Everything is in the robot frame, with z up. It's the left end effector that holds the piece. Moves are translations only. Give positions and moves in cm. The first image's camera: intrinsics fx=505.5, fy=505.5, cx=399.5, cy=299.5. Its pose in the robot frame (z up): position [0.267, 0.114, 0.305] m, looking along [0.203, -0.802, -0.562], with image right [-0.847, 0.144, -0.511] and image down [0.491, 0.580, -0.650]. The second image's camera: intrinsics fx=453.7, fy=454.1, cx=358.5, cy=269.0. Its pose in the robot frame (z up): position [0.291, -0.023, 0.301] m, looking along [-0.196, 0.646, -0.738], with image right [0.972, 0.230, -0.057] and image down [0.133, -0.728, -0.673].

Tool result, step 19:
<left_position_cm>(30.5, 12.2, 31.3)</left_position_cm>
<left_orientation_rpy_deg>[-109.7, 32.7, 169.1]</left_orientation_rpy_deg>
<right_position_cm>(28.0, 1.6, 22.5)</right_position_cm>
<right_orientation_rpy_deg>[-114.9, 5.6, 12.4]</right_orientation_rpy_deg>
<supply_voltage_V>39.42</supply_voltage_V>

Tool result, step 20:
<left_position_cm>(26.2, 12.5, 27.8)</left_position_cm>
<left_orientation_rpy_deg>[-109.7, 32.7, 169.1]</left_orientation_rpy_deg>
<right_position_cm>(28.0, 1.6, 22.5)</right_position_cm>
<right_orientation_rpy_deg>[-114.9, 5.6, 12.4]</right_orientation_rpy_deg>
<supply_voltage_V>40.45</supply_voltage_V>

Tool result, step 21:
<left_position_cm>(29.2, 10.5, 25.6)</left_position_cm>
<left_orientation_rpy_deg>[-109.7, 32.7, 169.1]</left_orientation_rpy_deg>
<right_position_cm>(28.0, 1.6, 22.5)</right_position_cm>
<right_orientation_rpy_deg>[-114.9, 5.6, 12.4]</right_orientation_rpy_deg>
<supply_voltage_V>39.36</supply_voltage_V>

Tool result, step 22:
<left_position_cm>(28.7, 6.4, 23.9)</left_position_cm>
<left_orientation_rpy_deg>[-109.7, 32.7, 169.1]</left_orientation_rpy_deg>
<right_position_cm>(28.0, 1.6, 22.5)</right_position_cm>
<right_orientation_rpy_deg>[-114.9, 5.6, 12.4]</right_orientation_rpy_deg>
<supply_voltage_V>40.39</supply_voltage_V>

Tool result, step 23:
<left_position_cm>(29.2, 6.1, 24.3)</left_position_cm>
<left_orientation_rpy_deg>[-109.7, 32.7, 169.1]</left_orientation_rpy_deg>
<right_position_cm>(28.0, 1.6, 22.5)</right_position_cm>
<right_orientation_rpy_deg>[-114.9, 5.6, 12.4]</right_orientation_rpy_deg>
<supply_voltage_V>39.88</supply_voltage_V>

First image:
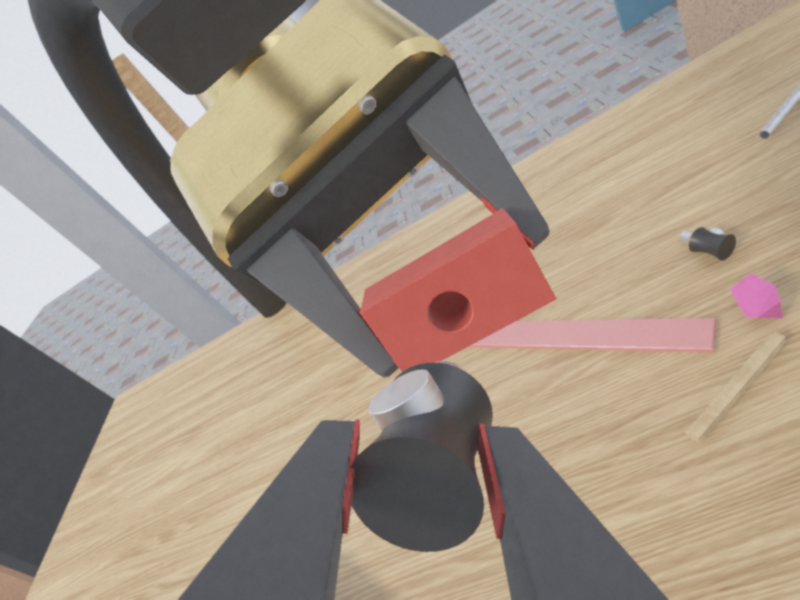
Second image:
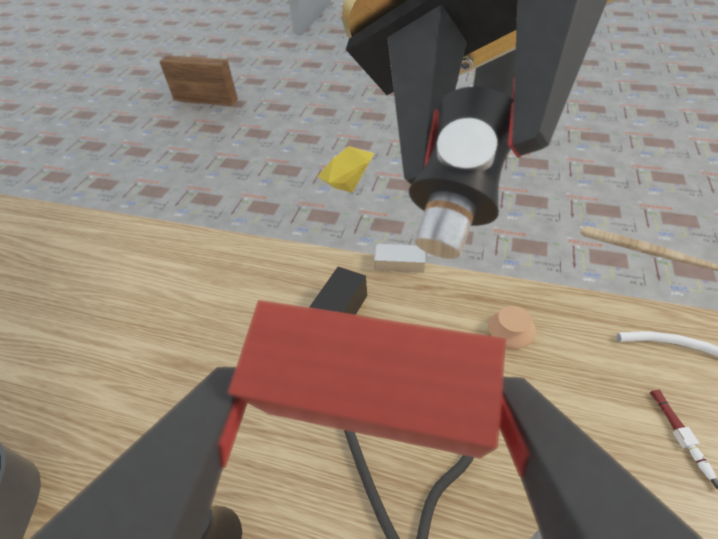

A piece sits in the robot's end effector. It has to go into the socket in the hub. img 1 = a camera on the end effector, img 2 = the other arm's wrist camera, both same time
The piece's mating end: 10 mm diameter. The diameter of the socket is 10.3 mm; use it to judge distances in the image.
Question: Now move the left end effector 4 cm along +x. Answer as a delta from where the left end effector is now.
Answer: (4.0, 0.0, 0.0)
